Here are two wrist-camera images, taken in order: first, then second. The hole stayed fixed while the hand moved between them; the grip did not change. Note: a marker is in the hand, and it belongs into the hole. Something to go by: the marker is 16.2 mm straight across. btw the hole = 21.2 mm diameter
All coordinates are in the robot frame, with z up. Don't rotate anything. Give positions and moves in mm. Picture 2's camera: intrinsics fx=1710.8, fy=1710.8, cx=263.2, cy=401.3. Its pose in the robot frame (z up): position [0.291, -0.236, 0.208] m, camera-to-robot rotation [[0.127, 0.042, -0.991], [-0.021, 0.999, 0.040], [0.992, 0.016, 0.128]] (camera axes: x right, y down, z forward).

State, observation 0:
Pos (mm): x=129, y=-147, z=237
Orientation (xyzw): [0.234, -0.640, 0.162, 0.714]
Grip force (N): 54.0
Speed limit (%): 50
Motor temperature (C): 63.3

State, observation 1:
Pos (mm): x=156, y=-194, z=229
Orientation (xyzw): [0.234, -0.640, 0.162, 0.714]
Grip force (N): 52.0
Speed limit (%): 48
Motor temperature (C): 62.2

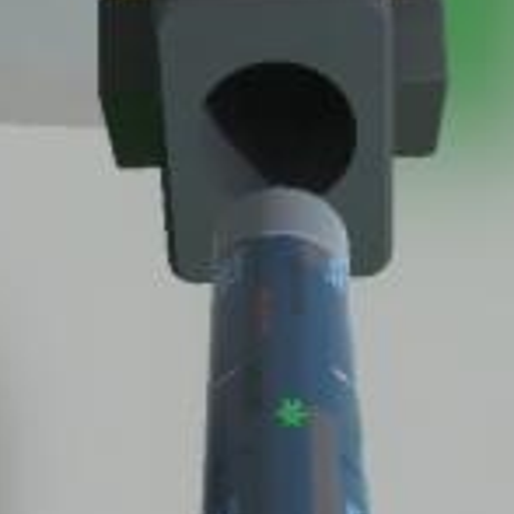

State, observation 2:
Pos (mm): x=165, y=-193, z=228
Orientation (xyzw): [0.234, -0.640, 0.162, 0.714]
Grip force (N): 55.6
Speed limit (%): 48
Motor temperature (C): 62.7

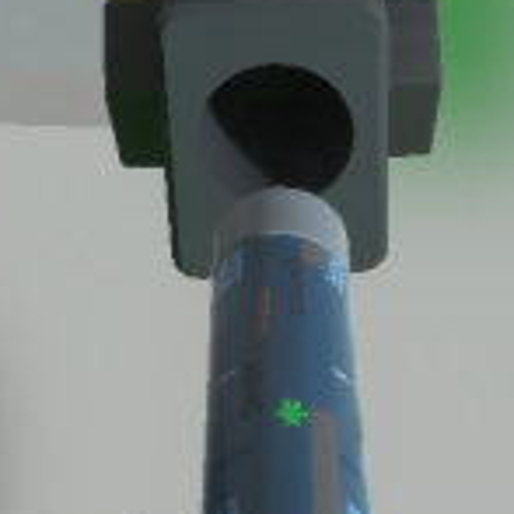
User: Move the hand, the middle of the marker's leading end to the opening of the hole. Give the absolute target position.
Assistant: x=141, y=-209, z=230
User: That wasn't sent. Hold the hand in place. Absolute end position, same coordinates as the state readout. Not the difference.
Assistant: x=165, y=-193, z=228
